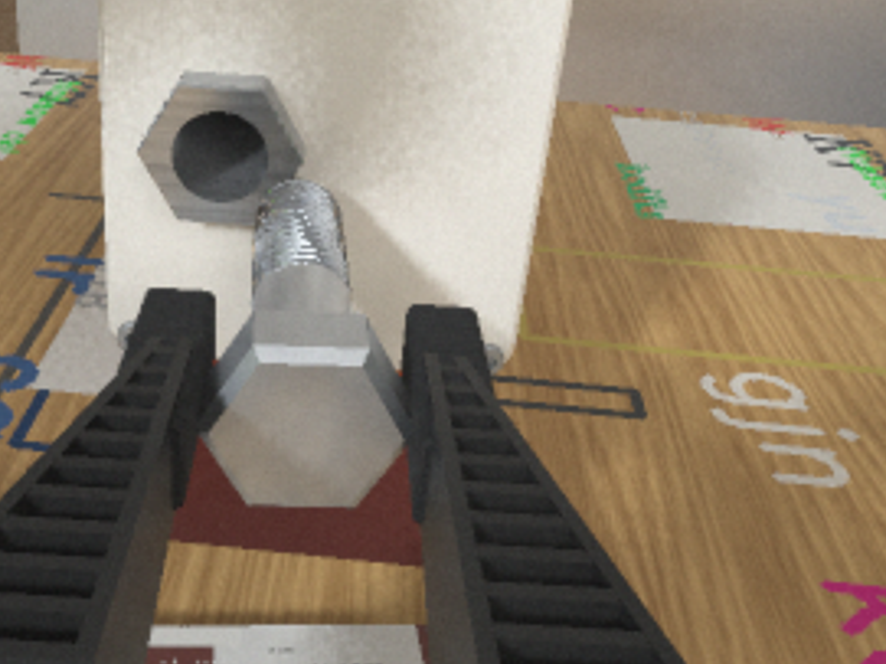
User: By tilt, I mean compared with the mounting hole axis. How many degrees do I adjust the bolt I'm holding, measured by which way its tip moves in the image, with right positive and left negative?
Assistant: 3.2°

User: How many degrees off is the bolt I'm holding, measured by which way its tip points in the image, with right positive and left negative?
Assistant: -3.2°

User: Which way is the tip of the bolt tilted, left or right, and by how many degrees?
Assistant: Left, 3.2 degrees

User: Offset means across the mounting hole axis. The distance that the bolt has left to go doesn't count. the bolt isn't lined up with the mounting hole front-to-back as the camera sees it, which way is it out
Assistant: back, away from the camera

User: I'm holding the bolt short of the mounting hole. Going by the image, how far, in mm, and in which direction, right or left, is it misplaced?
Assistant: 15.8 mm, right
